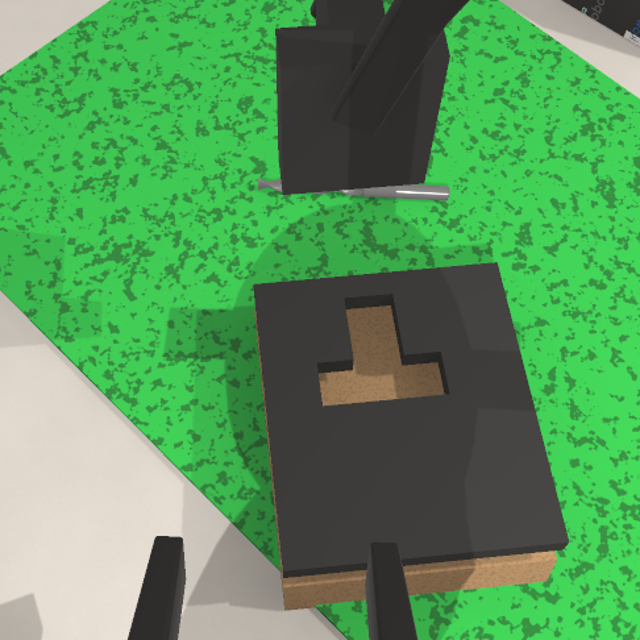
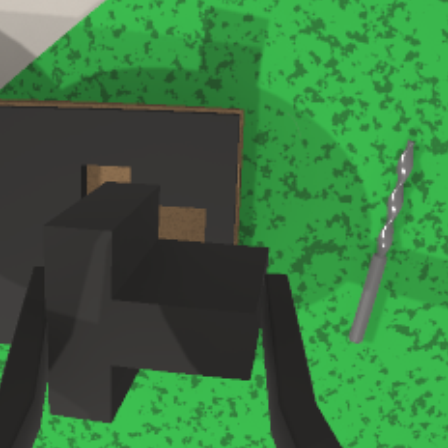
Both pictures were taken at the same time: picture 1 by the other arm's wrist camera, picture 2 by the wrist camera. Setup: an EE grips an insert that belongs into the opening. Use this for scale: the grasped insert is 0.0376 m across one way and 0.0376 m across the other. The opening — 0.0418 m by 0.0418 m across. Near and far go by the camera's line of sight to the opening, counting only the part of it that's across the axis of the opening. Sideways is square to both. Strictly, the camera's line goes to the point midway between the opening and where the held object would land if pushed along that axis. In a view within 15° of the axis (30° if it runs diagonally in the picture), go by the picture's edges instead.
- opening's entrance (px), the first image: [377, 346]
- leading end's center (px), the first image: [344, 134]
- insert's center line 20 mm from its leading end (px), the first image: [349, 74]
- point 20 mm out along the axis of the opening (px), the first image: [382, 310]
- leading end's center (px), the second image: [185, 267]
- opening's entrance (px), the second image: [142, 229]
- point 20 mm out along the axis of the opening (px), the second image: [130, 246]
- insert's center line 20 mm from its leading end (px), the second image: [168, 297]
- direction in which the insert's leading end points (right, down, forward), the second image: [0.19, -0.24, 0.95]
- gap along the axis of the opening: 70.6 mm
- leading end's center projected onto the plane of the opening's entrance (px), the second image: [212, 200]
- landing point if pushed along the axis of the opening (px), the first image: [335, 294]
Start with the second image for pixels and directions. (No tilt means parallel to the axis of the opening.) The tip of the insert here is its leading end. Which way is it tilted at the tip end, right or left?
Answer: right
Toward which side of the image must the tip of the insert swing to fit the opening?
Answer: Left
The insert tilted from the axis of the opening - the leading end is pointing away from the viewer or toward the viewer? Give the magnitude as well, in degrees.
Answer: 1° toward
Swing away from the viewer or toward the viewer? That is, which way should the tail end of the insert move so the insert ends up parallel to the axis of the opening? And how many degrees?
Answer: 1° toward
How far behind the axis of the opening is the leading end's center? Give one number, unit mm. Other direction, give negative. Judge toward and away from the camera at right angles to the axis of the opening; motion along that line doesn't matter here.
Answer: -20.6
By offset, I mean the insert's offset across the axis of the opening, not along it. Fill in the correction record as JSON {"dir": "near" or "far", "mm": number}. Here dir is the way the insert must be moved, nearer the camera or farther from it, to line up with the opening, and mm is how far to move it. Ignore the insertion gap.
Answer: {"dir": "far", "mm": 20.6}
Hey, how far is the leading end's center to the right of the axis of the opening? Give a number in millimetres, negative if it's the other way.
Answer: 15.2
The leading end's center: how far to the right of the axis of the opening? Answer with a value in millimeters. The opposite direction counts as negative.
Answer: 15.2
